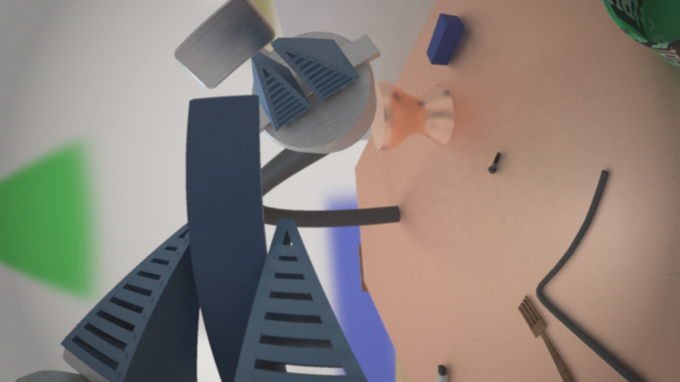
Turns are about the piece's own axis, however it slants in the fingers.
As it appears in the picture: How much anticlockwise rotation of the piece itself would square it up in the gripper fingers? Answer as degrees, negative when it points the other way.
+18
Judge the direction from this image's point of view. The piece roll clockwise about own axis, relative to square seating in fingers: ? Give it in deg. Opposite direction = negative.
+18
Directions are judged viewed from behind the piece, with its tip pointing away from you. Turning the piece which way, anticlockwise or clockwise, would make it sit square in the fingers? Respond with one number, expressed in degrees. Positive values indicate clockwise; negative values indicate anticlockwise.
-18
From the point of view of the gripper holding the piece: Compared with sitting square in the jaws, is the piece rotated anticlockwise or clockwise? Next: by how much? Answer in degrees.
18 deg clockwise
